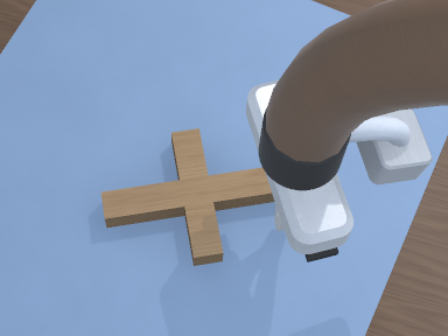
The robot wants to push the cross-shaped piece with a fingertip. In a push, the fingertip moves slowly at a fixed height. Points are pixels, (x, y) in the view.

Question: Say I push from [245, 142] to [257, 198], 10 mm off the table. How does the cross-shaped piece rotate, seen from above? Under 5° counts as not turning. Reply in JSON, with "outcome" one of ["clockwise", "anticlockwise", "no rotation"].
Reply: {"outcome": "clockwise"}
